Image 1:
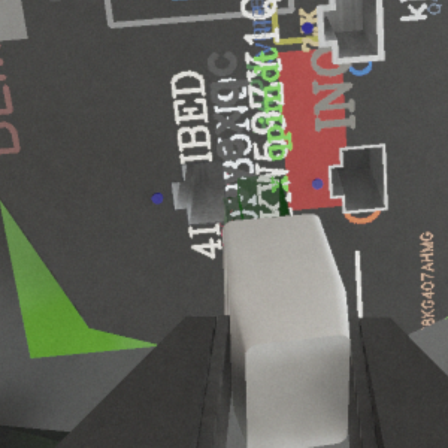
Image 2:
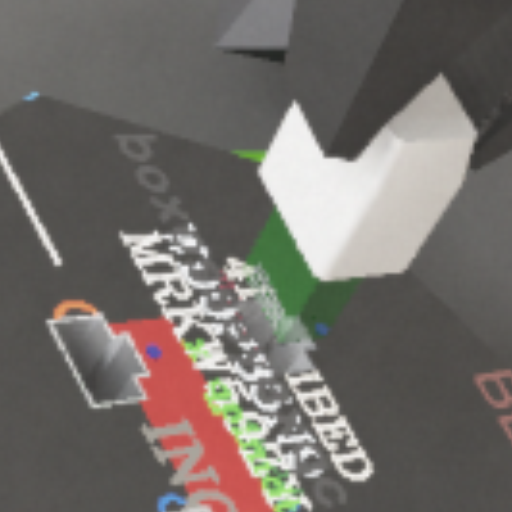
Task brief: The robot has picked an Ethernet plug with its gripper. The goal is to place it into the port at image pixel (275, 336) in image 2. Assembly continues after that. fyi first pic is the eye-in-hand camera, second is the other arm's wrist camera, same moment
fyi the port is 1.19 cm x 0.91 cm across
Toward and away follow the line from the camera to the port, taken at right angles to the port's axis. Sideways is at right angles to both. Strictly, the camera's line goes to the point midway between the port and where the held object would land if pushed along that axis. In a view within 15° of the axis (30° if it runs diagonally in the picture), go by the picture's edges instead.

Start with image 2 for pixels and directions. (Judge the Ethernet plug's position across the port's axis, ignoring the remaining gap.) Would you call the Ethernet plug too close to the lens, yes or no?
Yes
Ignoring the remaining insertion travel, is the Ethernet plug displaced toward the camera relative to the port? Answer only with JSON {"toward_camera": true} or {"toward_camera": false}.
{"toward_camera": true}
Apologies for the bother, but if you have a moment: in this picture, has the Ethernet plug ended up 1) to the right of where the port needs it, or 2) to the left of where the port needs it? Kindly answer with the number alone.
2
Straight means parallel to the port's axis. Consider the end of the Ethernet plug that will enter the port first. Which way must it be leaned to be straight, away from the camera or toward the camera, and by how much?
Toward the camera, 4°
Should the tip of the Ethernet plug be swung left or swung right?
It should be swung left.
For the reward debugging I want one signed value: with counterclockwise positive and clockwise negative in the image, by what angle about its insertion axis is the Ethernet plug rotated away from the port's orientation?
-4°
